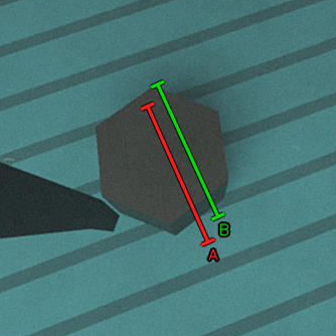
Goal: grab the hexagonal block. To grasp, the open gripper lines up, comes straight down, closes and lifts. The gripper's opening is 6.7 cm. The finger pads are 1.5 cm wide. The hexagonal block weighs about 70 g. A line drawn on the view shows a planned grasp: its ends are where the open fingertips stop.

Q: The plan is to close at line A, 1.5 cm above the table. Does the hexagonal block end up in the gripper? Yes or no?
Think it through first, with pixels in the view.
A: Open fingertips: (147, 106) and (208, 242)
Way in: clear.
The fingers overlap it by 2.3 cm from their tips.
Width at the pads: 5.2 cm
Once gripped, the pads press on it about 5° from head-on.
Weight: about 70 g
Center of mass: (165, 165), 0.4 cm horizontally from the middle of where it's gripped
The pads can hold that.
Answer: Yes
